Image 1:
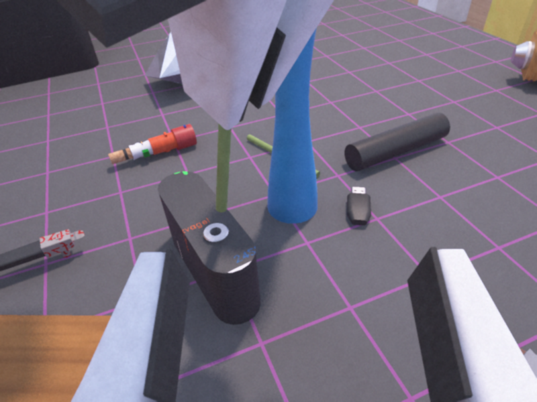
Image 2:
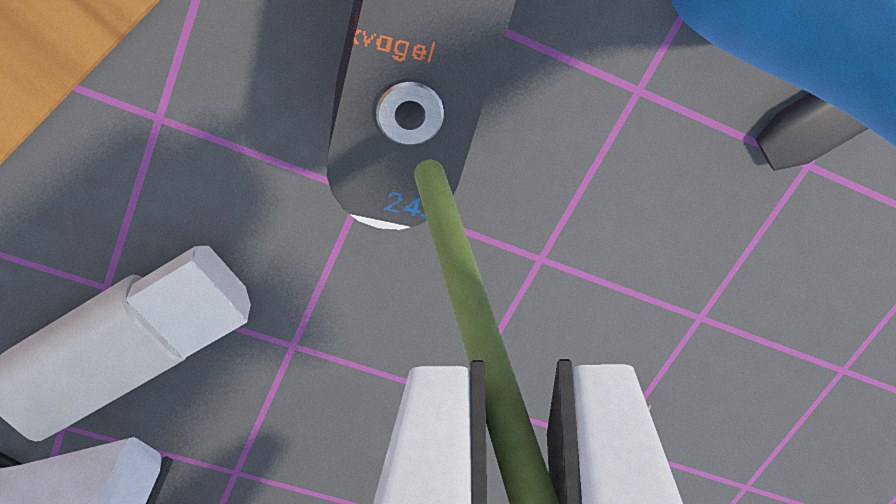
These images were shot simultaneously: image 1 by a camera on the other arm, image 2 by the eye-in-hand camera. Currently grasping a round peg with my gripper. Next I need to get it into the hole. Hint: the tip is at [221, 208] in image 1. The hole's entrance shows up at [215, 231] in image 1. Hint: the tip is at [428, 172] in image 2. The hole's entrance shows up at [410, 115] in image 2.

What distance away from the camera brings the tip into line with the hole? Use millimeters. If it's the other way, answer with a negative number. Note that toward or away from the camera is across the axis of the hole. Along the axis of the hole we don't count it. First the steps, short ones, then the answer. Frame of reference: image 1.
Image 1: tip at [221, 208], hole at [215, 231]
Image 2: tip at [428, 172], hole at [410, 115]
Let g be the gap along the axis, d the offset away from image 1's camera, and s the offset to the right in image 1
s ≈ 3.6 mm
In image 1 it looks 7.8 mm out along the axis: 0.71 g + 0.71 d - 0.01 s = 7.8
In image 2 it looks 7.9 mm out along the axis: 0.37 g - 0.73 d + 0.57 s = 7.9
Solving: g = 12.6 mm, d = -1.6 mm
Answer: 1.6
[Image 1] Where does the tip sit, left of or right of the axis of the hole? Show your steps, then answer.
Tip at [221, 208], hole at [215, 231]
Gap along the axis ≈ 12.7 mm
Pushed straight in, it lands at [225, 232]
Its miss has a component of 9.4 px right
Scale that way ≈ 2.6 px/mm
Offset = 9.4 / 2.6 = 3.6 mm
Answer: Right
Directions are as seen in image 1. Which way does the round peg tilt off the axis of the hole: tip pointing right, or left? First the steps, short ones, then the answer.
Tip at [221, 208]
30 mm back along its center line: [224, 138]
If it were straight, that would be at [209, 138]
The difference has a component of 14.5 px right
At about 3.18 px/mm, that's 14.5 / 3.18 = 4.6 mm
Its tail end leans asin(4.6 / 30) = 9° that way, so its tip points left
Answer: Left
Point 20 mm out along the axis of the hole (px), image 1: [208, 192]
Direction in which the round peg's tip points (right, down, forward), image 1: [-0.11, 0.75, 0.66]
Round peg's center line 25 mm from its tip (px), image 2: [464, 285]
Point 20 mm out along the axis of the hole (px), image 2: [415, 174]
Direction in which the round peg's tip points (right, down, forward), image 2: [-0.18, -0.59, 0.78]
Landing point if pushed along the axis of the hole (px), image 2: [424, 136]
